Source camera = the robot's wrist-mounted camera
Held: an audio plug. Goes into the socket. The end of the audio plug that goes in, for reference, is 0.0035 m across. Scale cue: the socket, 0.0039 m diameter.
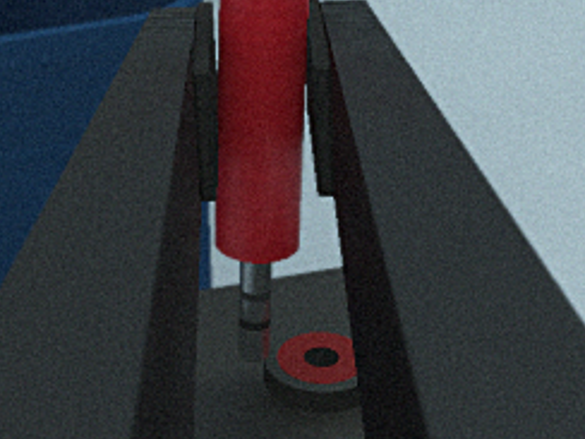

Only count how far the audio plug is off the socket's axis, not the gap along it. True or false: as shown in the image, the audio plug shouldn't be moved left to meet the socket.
True
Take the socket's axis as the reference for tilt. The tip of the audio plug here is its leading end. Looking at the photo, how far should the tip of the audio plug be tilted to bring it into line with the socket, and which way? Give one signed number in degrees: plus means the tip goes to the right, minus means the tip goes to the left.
2°
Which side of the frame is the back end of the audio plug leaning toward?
Right
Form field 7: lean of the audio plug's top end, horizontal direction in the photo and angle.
Right, 2°
